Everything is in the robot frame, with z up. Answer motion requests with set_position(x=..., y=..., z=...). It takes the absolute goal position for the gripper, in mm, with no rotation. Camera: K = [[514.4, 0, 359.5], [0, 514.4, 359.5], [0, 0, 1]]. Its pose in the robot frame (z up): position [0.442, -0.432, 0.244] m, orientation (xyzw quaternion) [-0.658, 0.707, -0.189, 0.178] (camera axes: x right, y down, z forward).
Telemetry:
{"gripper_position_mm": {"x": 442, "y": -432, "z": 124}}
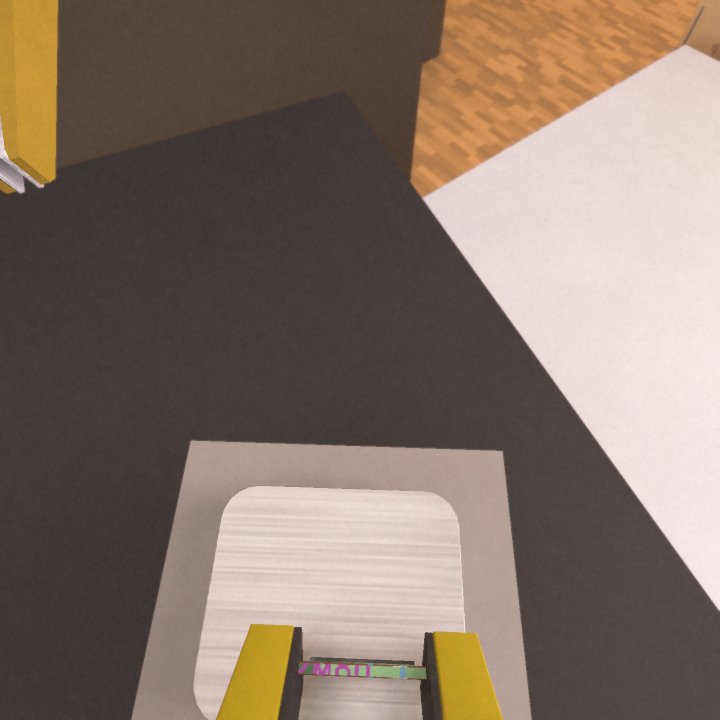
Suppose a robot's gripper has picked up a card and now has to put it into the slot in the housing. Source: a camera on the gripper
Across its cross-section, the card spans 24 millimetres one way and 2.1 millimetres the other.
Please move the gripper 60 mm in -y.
set_position(x=442, y=-492, z=124)
